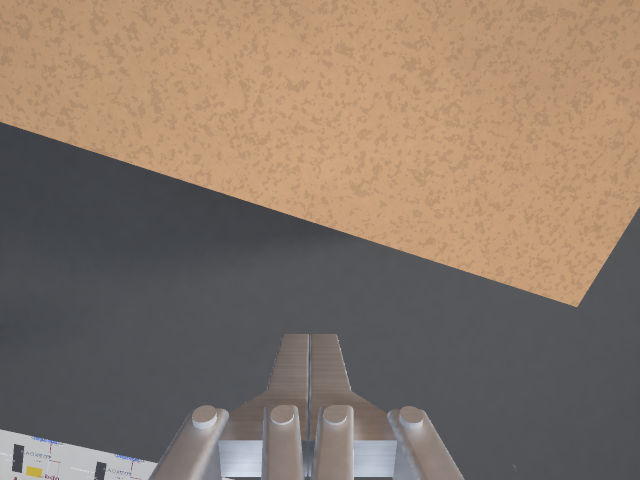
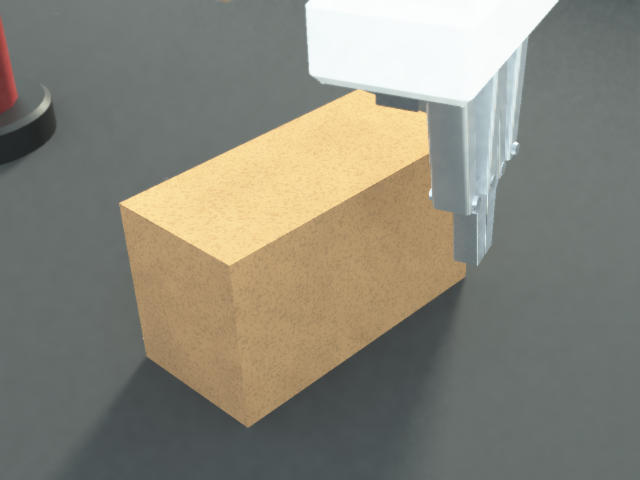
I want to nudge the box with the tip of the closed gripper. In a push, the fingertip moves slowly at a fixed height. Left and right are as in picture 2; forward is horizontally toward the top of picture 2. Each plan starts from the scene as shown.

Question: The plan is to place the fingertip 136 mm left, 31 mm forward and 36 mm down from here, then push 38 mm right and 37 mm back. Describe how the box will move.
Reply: It slides, and turns counterclockwise by about 30° (seen from above).

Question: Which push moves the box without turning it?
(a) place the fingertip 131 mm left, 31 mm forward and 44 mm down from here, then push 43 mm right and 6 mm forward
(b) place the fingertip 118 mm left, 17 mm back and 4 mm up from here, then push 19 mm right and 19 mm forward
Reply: (b)

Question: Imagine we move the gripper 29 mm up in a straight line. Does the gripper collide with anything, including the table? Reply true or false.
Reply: false
